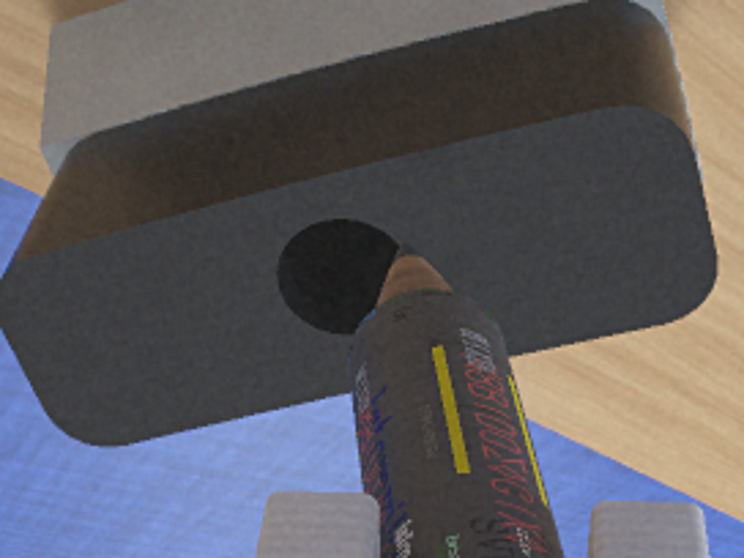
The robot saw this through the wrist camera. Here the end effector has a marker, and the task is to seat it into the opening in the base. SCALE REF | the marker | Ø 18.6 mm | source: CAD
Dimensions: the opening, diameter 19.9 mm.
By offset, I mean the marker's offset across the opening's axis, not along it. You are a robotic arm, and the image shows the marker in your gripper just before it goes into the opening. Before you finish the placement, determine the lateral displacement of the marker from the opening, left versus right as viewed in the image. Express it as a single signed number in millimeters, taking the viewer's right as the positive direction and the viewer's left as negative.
+7.9 mm
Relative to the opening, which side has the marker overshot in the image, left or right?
Right
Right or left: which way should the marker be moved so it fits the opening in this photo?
left
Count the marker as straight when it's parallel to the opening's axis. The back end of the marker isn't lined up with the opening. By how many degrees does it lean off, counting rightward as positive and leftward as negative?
+8°
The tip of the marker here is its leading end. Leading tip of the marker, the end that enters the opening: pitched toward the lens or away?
Away
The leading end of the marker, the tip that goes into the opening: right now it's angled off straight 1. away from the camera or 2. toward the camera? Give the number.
1
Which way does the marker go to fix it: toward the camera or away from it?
Away from the camera, 14.8 mm.
